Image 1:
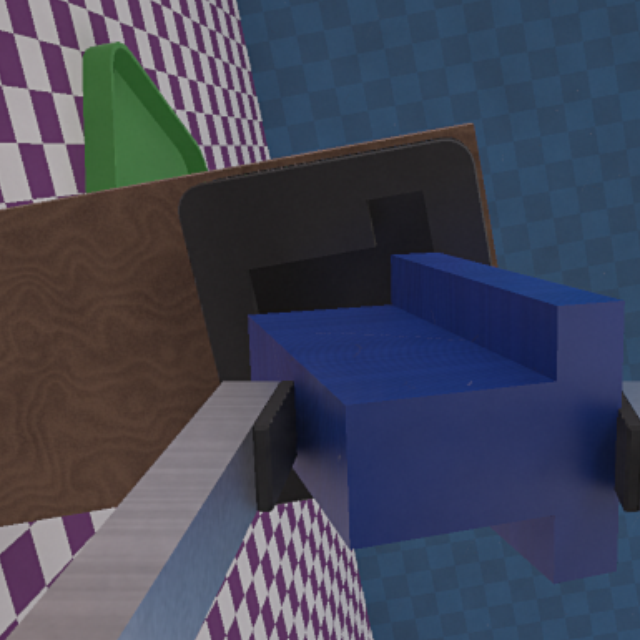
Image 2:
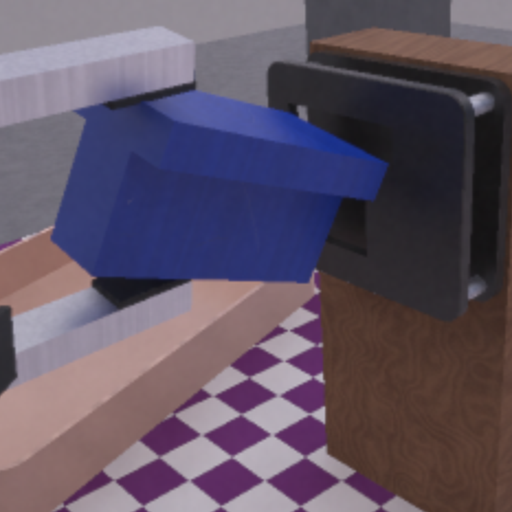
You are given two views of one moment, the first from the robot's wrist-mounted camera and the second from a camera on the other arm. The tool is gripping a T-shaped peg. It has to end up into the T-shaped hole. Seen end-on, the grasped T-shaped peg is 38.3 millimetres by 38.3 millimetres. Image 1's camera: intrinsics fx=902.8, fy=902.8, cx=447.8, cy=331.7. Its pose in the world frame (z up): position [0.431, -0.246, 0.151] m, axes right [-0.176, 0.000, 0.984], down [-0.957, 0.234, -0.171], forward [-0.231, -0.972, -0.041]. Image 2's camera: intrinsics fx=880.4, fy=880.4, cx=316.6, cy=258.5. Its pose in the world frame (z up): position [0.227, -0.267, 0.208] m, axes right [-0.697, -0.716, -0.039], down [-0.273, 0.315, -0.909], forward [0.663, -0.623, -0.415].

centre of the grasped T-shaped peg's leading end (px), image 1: (348, 354)
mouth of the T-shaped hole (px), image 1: (347, 300)
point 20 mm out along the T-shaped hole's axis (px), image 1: (336, 321)
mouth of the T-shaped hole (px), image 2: (339, 183)
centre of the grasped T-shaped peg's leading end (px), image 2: (311, 204)
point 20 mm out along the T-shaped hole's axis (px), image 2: (288, 202)
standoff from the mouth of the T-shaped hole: 1.82 cm
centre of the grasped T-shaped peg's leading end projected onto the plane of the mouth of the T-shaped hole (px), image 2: (357, 186)
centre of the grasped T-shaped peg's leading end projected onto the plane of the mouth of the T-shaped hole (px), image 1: (357, 332)

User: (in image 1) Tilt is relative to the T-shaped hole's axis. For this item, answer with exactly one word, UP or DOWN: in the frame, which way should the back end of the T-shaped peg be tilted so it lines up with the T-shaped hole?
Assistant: DOWN

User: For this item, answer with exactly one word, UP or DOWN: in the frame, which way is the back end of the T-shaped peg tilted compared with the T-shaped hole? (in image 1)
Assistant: UP

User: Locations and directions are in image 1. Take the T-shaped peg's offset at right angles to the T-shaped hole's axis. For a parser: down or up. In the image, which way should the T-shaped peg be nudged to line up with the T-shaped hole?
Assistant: up

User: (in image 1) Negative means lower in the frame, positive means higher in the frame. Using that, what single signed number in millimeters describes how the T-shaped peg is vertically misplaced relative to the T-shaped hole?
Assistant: -7.1 mm

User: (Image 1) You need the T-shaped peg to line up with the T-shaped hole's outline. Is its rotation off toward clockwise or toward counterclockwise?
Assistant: It's off toward clockwise.

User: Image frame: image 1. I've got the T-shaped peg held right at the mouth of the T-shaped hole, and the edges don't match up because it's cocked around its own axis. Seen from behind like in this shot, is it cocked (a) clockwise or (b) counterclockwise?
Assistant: a
